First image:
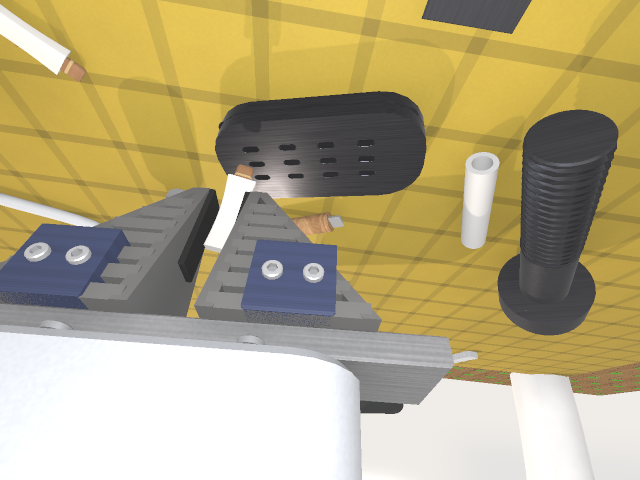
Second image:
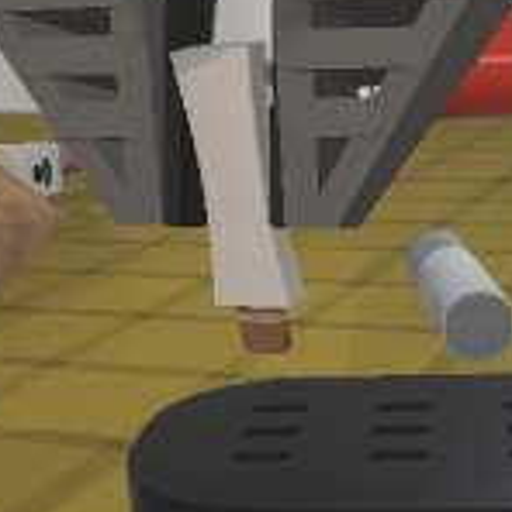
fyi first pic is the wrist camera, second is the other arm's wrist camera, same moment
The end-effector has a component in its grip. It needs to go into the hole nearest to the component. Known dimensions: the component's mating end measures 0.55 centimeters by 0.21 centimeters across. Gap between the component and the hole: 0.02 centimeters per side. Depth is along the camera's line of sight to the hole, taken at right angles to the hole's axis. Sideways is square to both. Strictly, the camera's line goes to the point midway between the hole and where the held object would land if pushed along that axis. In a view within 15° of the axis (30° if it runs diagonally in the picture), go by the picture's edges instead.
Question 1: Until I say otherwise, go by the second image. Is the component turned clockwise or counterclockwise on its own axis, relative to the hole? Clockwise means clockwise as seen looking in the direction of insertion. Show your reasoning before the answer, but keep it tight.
Across its tip, its midline runs from [248, 348] to [287, 351]
Matched to the hole, that would run from [244, 352] to [291, 347]
So it's rolled about 26° clockwise
Answer: Clockwise
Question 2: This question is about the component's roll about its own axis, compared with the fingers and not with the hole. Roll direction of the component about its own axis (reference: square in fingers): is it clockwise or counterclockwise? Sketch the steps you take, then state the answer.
Across its tip, its midline runs from [248, 348] to [287, 351]
Square in the fingers, that would run from [246, 350] to [290, 349]
So it's rolled about 15° clockwise
Answer: Clockwise
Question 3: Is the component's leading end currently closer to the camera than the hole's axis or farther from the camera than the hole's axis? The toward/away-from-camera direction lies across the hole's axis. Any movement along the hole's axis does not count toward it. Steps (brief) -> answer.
The second image: tip at [268, 349], hole at [281, 408]
The first image: tip at [246, 167], hole at [250, 149]
Let g be the gap along the axis, d the offset away from the second image's camera, and s the offset to the right in the second image
s ≈ -0.9 mm
In the second image it looks 6.0 mm out along the axis: 0.95 g + 0.32 d = 6.0
In the first image it looks 6.0 mm out along the axis: 0.72 g - 0.55 d - 0.43 s = 6.0
Solving: g = 6.8 mm, d = -1.3 mm
Answer: Closer
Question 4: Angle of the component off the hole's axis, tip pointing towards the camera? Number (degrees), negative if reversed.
-3
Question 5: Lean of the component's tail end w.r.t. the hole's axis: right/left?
Left
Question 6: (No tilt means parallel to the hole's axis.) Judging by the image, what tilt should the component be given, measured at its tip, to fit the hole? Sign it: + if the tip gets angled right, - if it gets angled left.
-5°
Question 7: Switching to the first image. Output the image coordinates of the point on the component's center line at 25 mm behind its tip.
[224, 235]
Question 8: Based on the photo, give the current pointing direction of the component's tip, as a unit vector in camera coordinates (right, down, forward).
[0.16, -0.88, 0.44]
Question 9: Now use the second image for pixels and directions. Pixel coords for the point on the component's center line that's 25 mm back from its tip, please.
[225, 100]
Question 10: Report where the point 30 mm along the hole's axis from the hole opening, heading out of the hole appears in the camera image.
[262, 112]
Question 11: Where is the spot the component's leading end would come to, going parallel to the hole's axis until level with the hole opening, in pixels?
[272, 413]
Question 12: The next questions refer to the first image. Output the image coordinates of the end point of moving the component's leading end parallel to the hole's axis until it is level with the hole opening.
[250, 153]
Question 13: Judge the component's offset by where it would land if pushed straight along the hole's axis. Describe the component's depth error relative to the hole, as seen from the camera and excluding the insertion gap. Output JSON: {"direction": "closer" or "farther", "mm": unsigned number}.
{"direction": "farther", "mm": 1.6}
